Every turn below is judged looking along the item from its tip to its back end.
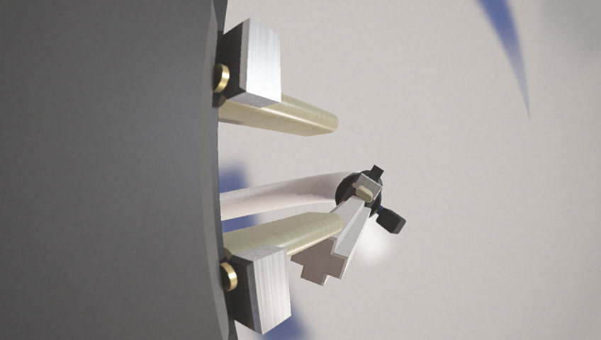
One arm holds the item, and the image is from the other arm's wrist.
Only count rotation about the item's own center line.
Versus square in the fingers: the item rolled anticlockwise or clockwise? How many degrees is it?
Anticlockwise, 19°
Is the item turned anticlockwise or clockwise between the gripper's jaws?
Anticlockwise
